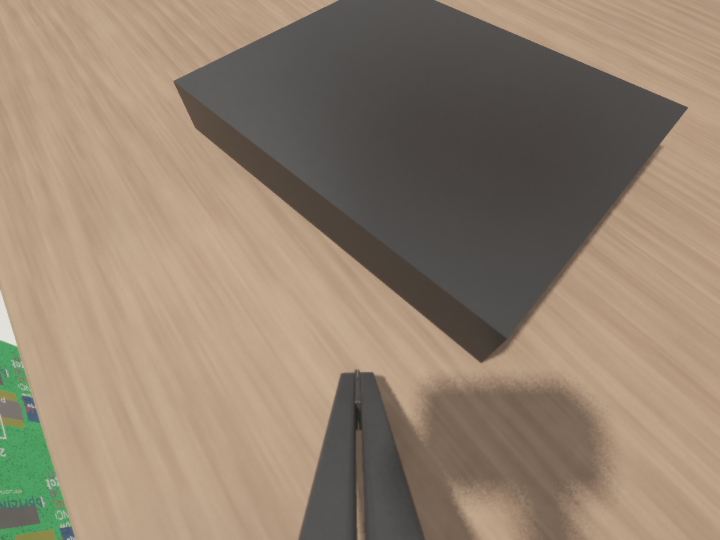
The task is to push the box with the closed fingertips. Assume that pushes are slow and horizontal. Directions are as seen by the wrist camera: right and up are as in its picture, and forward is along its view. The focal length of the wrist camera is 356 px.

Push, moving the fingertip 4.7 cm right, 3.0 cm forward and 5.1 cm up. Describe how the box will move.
It slides, and turns counterclockwise by about 15° (seen from above).
